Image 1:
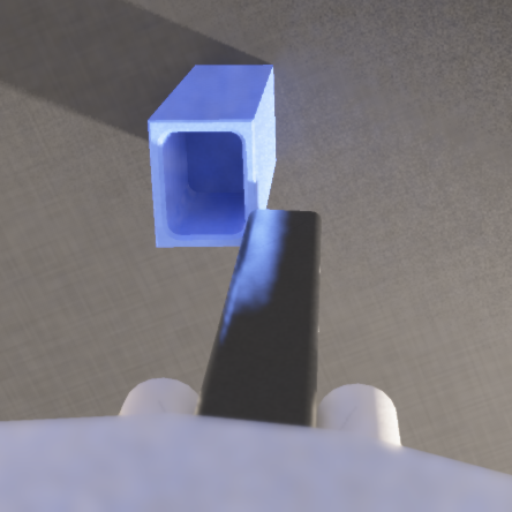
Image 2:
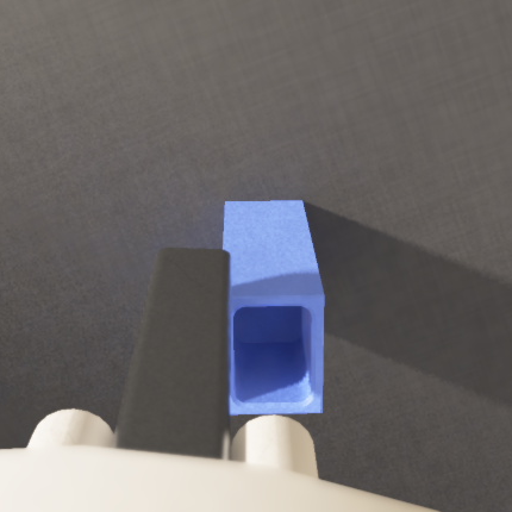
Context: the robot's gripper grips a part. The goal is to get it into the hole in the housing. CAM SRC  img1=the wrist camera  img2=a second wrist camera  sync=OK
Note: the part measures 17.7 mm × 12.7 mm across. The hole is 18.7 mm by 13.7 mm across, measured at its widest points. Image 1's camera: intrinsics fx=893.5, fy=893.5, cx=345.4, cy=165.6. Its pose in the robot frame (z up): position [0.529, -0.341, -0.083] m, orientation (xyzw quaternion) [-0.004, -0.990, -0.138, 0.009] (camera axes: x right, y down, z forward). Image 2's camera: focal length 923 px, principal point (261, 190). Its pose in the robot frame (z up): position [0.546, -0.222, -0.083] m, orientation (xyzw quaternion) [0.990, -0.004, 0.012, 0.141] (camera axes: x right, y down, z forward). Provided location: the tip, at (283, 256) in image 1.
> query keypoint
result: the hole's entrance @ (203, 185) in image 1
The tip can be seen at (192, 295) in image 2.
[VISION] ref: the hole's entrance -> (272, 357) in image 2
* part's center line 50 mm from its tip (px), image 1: (263, 408)
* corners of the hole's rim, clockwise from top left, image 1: (160, 132), (241, 132), (245, 235), (167, 236)
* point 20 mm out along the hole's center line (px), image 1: (186, 224)
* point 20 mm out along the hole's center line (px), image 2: (277, 415)
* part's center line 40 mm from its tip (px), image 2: (179, 417)
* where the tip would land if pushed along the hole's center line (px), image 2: (193, 291)
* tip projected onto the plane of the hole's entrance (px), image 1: (284, 252)

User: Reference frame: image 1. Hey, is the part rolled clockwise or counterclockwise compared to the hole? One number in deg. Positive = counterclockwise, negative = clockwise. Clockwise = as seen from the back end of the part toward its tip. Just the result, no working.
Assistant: -3

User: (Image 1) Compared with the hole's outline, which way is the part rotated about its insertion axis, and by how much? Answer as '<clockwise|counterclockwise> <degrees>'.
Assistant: clockwise 3

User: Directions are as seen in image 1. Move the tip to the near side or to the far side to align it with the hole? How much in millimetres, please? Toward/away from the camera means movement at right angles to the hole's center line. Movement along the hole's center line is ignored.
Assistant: near side, 8.3 mm

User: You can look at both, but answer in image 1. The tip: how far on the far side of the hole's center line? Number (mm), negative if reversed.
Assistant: 8.3

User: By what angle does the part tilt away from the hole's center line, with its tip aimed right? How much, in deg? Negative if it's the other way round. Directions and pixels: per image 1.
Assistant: 0

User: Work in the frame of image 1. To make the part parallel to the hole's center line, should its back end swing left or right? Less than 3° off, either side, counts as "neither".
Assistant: neither

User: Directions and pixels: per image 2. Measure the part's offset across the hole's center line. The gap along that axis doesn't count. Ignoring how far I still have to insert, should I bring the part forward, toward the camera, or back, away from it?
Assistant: I should bring it back.

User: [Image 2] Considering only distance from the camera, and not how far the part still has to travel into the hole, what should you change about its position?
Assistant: Move it farther from the camera
